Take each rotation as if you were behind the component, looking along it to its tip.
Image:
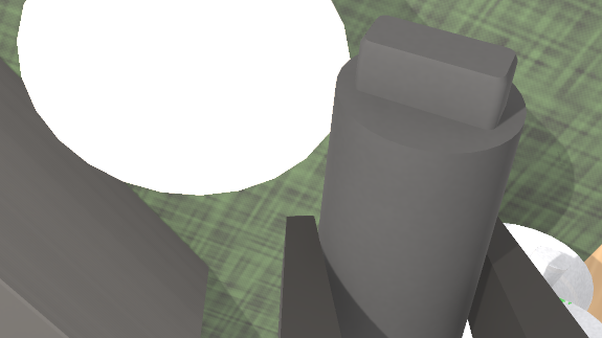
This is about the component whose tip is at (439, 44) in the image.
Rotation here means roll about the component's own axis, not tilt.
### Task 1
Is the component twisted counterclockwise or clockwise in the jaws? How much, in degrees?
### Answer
30 degrees counterclockwise
